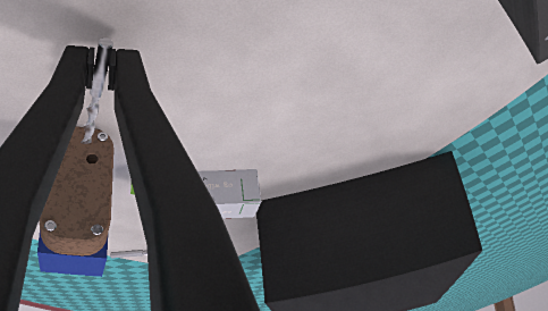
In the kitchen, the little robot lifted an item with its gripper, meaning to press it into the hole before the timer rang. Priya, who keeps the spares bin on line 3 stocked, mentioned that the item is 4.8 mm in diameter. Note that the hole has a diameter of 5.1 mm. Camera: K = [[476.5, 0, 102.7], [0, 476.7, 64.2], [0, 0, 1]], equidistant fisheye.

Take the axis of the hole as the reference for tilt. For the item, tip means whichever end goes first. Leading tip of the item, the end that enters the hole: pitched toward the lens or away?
Toward the lens
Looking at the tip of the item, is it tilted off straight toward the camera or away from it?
Toward
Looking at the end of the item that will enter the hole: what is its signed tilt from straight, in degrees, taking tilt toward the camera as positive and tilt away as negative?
1.9°
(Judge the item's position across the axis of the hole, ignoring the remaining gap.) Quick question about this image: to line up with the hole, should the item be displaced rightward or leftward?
It should be displaced rightward.
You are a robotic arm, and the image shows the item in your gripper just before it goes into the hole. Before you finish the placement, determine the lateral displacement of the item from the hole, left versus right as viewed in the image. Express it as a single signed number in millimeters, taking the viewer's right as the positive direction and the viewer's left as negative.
-3.3 mm
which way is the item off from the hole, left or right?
left
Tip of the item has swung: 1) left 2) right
1
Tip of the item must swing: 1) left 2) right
2
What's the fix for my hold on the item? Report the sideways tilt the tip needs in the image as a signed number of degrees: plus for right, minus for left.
3.7°
